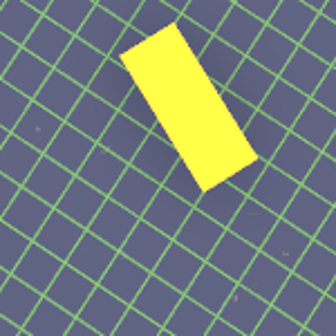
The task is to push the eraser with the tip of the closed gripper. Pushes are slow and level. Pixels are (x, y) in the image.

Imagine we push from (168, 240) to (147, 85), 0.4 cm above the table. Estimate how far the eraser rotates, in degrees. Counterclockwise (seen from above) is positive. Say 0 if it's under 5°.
-13
